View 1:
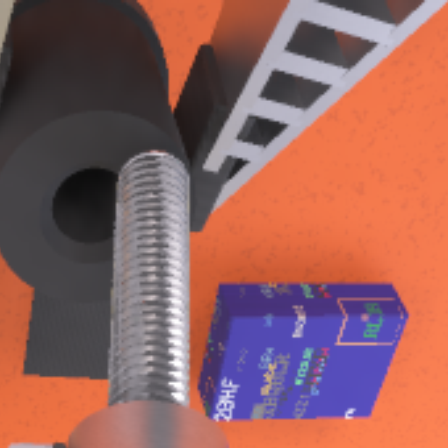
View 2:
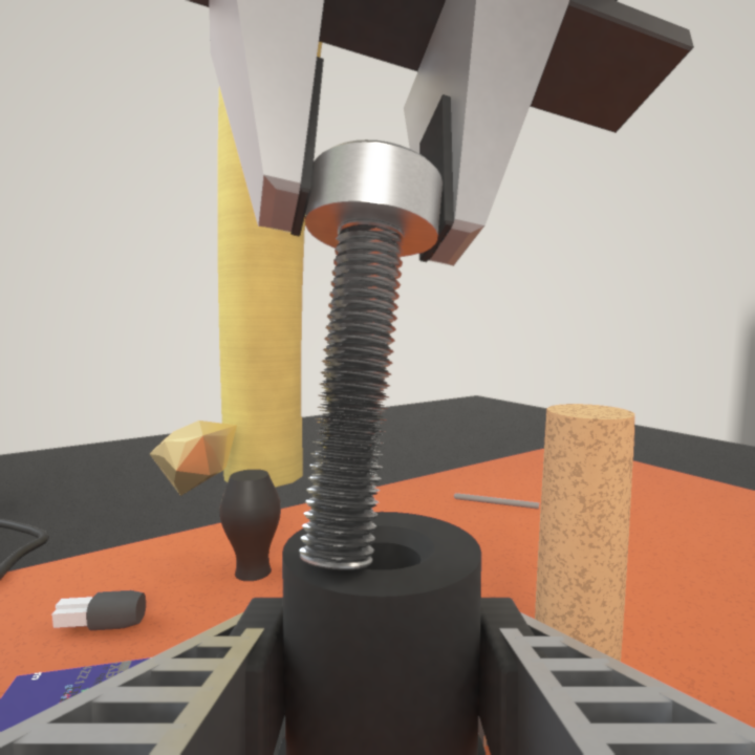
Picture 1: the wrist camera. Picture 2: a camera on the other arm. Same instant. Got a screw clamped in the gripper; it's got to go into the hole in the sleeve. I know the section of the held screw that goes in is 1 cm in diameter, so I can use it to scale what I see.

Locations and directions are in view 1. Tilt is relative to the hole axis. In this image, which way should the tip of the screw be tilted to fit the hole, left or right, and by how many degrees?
Left, 11 degrees
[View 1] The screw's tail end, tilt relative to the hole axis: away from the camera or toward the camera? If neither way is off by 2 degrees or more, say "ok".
away
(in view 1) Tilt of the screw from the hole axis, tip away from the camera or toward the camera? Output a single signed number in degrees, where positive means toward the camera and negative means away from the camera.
7
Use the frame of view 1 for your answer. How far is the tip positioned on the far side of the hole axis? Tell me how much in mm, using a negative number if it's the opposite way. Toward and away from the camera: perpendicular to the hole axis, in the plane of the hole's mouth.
-3.1
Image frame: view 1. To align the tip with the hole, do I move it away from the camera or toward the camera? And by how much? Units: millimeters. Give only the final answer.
away, 3.1 mm
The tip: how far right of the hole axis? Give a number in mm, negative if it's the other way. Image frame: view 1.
9.1
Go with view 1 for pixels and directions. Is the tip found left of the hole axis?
no
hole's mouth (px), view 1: (94,214)
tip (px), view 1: (153,180)
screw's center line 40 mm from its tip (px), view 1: (148,414)
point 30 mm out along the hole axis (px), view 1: (122,352)
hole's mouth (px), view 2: (381,545)
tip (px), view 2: (336,560)
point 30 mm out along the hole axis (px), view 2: (381,342)
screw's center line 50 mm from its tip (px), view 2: (374,204)
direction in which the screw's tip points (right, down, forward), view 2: [-0.10, 0.99, -0.11]
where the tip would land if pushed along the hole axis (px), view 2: (336,568)
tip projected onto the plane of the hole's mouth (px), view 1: (152,175)
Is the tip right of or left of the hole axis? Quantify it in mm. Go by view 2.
left, 6.4 mm
